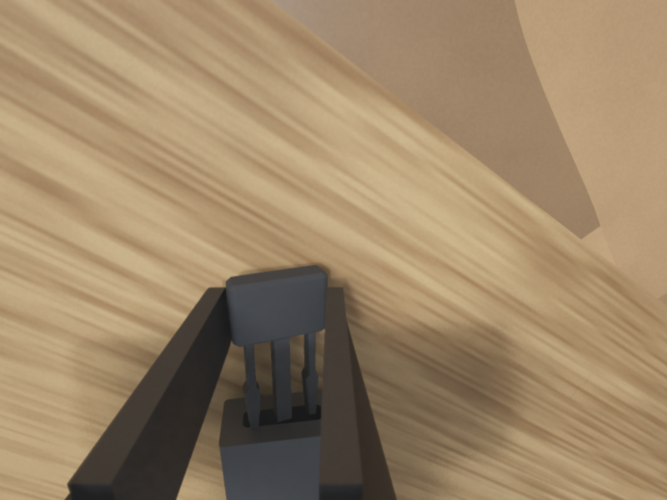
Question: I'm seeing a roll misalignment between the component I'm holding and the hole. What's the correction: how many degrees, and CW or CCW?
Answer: 14° CW
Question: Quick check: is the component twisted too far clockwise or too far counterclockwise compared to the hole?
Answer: counterclockwise
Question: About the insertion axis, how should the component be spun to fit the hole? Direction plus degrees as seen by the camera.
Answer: CW 14°
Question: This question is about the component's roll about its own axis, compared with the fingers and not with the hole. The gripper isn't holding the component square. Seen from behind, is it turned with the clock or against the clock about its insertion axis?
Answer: It's turned against the clock.
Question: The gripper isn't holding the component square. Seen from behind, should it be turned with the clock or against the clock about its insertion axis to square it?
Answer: It should be turned with the clock.
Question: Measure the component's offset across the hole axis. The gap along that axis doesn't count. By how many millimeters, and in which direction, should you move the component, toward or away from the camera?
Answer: 0.7 mm away from the camera
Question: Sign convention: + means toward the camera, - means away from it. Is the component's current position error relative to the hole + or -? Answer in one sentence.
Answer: The error is +.
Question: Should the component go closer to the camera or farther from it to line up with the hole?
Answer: Farther
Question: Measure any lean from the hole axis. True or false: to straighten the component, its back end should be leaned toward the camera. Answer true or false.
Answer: true
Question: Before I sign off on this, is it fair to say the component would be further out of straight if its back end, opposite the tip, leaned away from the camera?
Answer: Yes
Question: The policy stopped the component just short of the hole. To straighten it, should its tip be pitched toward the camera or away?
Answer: Its tip should be pitched away from the camera.
